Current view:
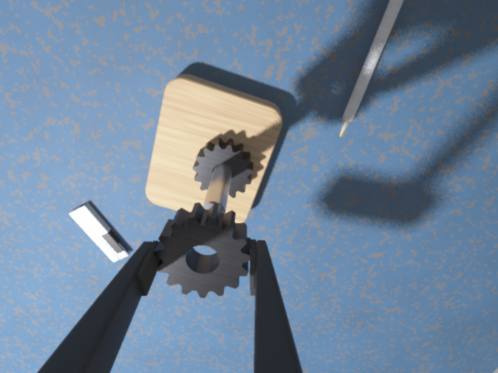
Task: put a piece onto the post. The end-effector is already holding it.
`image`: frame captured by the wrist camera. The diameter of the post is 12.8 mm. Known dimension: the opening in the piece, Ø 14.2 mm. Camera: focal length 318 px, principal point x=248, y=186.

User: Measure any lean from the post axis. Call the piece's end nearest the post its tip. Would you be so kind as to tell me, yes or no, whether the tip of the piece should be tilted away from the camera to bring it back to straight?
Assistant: No

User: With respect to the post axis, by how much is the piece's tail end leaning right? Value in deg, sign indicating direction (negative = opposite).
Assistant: 0
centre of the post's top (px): x=213, y=211
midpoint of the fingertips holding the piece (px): x=205, y=249
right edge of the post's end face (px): x=225, y=214
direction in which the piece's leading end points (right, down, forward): [0.01, -0.38, 0.93]
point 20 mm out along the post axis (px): x=207, y=234
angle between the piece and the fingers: 5 degrees
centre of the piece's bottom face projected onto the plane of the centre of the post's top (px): x=214, y=211
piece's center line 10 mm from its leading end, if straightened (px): x=203, y=256
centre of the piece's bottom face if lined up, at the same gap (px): x=206, y=241
